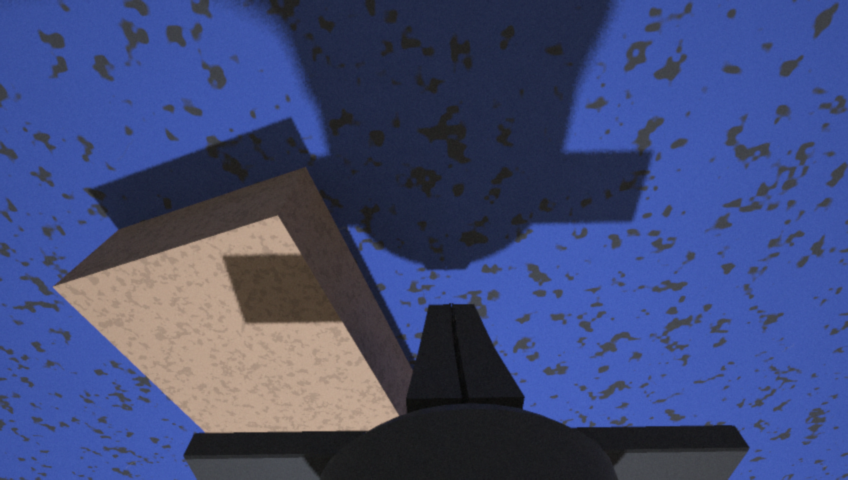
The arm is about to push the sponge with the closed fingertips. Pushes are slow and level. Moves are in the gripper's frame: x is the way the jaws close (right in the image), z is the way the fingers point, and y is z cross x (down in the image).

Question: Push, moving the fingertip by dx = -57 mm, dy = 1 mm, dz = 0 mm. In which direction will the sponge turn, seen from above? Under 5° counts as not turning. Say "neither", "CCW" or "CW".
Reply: CCW

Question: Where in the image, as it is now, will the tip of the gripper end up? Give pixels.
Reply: (274, 326)

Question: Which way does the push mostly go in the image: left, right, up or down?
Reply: left

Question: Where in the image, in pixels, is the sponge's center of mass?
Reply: (277, 346)

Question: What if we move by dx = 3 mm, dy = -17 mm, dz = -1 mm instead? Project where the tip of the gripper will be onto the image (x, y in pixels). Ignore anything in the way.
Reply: (462, 281)

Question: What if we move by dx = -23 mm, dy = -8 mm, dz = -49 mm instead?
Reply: (356, 456)

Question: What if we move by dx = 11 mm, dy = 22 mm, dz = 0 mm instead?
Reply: (480, 367)
